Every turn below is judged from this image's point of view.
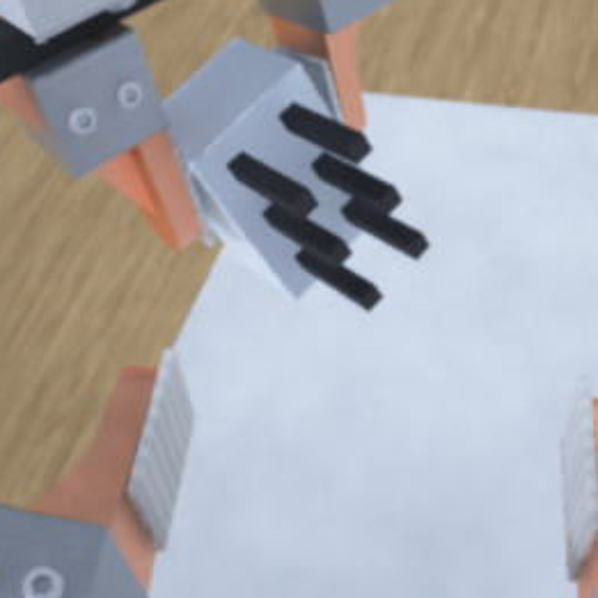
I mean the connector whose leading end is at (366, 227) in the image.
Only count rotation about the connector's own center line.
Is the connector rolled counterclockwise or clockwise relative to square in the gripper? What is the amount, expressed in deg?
Counterclockwise, 14°
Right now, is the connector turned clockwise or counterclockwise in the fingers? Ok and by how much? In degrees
Counterclockwise, 14°
